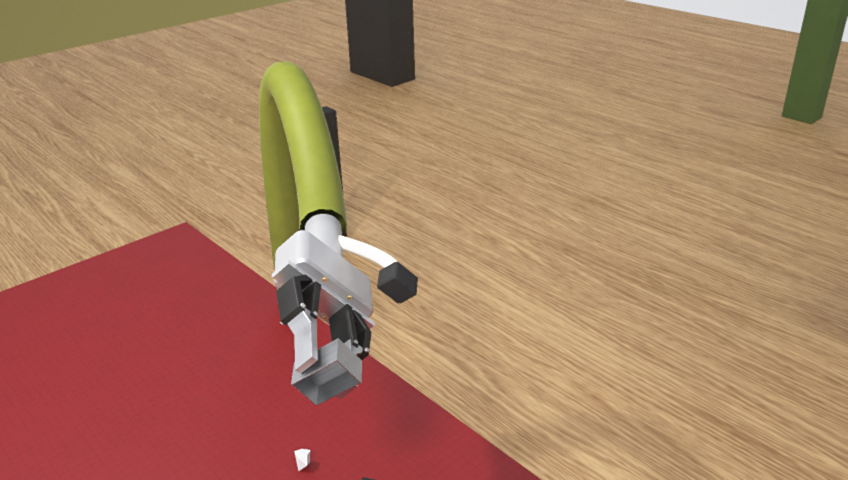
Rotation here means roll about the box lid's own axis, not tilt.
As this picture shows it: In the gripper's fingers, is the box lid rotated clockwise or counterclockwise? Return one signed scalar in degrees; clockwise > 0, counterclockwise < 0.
8
